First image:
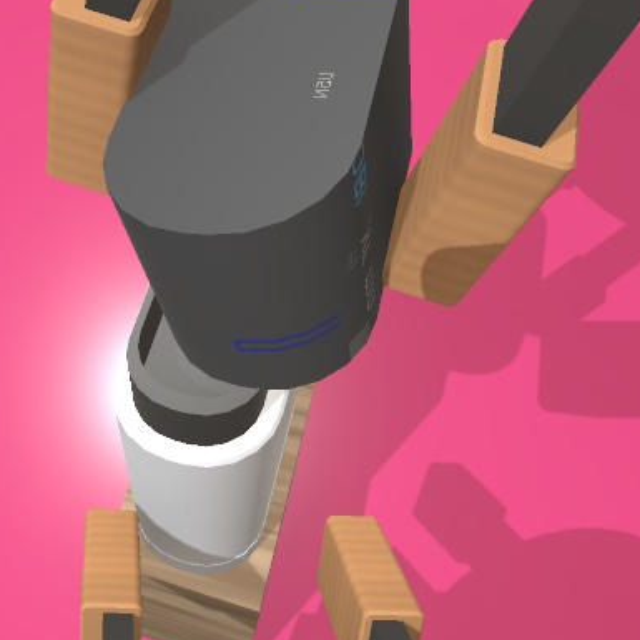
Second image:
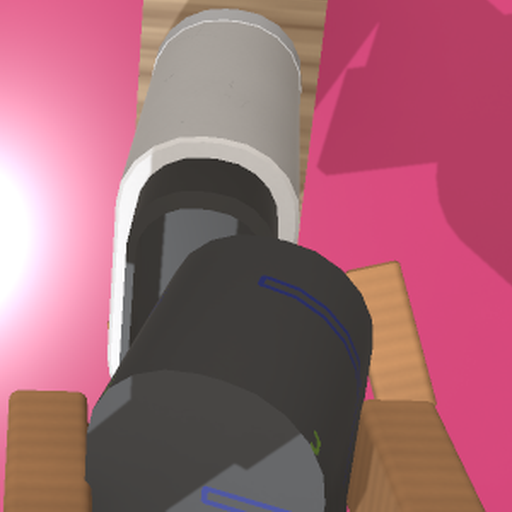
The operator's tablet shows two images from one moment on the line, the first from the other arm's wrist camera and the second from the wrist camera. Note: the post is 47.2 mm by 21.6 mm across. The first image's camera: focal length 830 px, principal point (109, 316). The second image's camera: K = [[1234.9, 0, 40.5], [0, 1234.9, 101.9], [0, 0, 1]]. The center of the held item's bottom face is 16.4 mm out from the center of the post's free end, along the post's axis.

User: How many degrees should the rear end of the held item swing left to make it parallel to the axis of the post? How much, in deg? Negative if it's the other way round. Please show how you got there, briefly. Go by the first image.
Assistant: Leading end at (294, 225)
30 mm back along its center line: (260, 53)
If it were straight, that would be at (319, 51)
The difference has a component of 58.7 px left
At about 9.28 px/mm, that's 58.7 / 9.28 = 6.3 mm
Its rear end leans asin(6.3 / 30) = 12° that way, so its leading end points right
So: -12
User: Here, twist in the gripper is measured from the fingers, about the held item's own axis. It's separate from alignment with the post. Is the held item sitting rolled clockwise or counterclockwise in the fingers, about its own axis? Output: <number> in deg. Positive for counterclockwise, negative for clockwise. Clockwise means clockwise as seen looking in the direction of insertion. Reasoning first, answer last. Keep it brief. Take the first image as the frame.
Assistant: Across its leading end, its midline runs from (203, 219) to (395, 231)
Square in the fingers, that would run from (203, 218) to (395, 232)
So it's rolled about 1° counterclockwise
So: 1
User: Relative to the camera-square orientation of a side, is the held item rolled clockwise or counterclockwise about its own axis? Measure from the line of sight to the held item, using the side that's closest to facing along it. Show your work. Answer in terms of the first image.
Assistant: Across its leading end, its midline runs from (203, 219) to (395, 231)
Square to the camera, that would run from (200, 245) to (394, 203)
So it's rolled about 21° clockwise
So: clockwise
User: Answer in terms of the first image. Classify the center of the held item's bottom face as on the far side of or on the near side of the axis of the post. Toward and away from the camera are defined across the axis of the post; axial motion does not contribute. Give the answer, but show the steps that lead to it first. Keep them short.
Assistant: The first image: leading end at (294, 225), post at (221, 281)
The second image: leading end at (258, 405), post at (193, 333)
Let g be the gap along the axis, d the offset away from the first image's camera, and s the offset to the right in the first image
s ≈ 9.9 mm
In the first image it looks 8.1 mm out along the axis: 0.57 g + 0.82 d - 0.05 s = 8.1
In the second image it looks 8.0 mm out along the axis: 0.55 g - 0.81 d - 0.18 s = 8.0
Solving: g = 16.4 mm, d = -0.9 mm
So: near side
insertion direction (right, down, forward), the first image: [0.10, 0.54, 0.84]
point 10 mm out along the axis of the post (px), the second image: (188, 372)
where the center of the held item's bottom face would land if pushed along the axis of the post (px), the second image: (262, 337)
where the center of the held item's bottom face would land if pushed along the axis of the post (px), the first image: (285, 291)
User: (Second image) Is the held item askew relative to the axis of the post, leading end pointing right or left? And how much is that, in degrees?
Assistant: right, 12 deg
